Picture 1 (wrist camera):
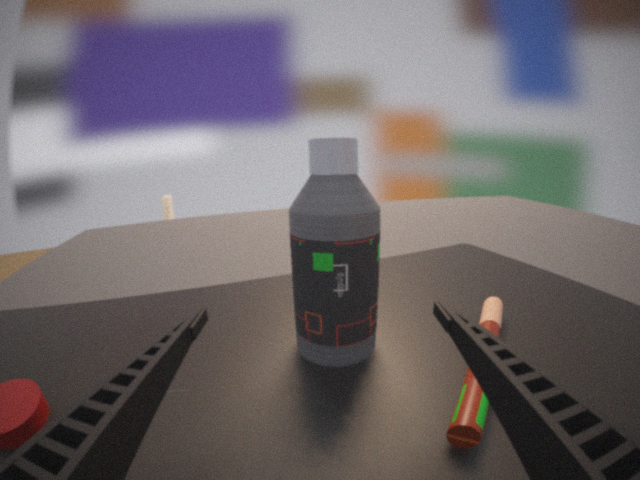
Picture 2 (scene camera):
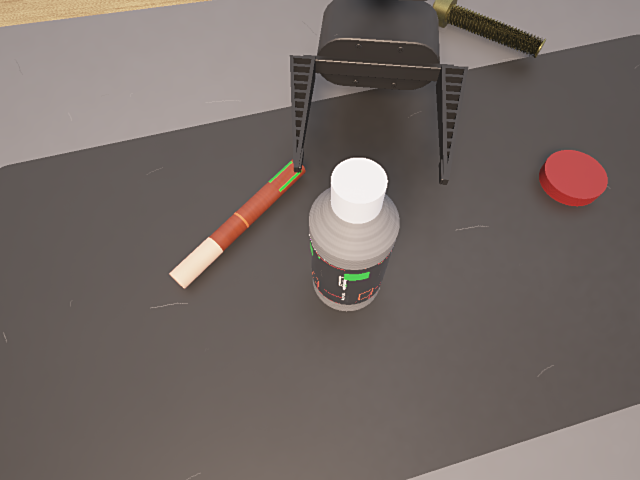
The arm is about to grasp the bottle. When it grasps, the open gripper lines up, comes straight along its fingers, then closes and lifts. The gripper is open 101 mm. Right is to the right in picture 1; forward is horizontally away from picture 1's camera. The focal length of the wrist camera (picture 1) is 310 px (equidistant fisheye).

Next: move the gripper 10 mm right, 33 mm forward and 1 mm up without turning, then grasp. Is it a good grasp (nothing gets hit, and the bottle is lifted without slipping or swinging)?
No.
